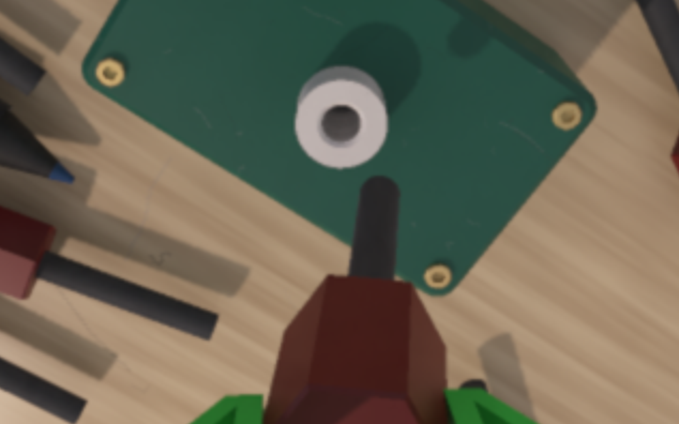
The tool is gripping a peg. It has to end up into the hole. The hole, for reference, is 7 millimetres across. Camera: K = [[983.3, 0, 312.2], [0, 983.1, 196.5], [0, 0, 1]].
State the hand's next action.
Swing the peg's tail end 5.0° to the right and 3.0° toward the viewer, pivoting on its tip. Shift the peg 5.8 mm to the left and 7.6 mm toward the viewer. Then slide it straight in.
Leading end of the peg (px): (379, 193)
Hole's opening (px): (341, 124)
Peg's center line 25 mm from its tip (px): (371, 270)
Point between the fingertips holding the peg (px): (353, 406)
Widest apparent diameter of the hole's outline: 40 px
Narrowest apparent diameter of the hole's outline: 38 px
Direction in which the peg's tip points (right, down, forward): [0.11, -0.43, 0.90]
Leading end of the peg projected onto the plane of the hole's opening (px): (376, 163)
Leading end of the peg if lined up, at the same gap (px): (341, 152)
